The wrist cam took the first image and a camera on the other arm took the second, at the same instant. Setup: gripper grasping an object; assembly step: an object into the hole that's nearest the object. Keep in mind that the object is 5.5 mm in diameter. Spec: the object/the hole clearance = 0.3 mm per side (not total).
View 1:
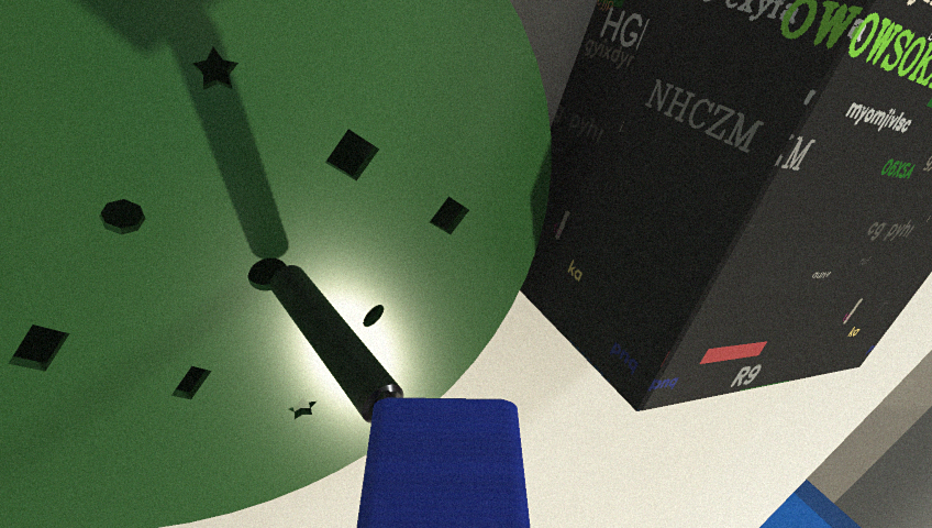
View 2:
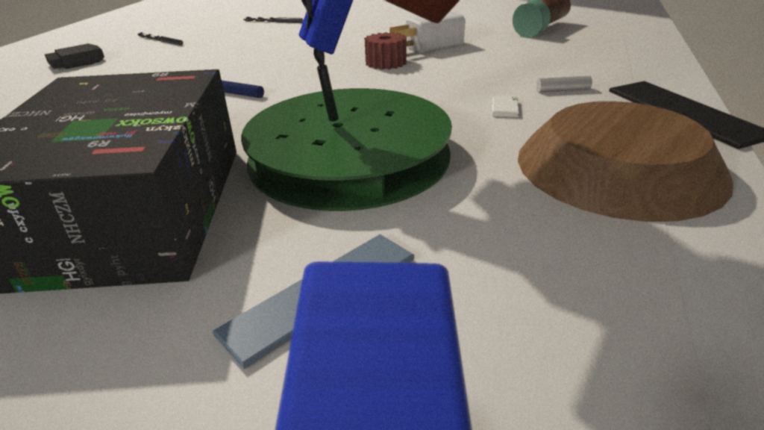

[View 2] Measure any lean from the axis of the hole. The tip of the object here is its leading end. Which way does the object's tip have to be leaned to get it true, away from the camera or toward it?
Toward
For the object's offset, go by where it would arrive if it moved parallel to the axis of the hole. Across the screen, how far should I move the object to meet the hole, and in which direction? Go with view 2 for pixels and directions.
1.8 mm to the right
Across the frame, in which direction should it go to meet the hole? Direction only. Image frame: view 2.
right
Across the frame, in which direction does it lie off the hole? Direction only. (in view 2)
left
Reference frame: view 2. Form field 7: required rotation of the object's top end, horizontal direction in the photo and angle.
Right, 7°
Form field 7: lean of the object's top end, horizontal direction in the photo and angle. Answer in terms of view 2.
Left, 7°
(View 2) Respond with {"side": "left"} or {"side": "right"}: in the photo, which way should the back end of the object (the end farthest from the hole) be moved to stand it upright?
{"side": "right"}
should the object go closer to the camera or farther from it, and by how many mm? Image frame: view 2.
farther from the camera, 1.4 mm
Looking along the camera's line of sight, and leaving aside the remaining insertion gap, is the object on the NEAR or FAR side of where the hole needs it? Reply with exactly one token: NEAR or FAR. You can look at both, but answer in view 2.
NEAR
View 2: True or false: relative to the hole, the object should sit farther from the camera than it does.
True
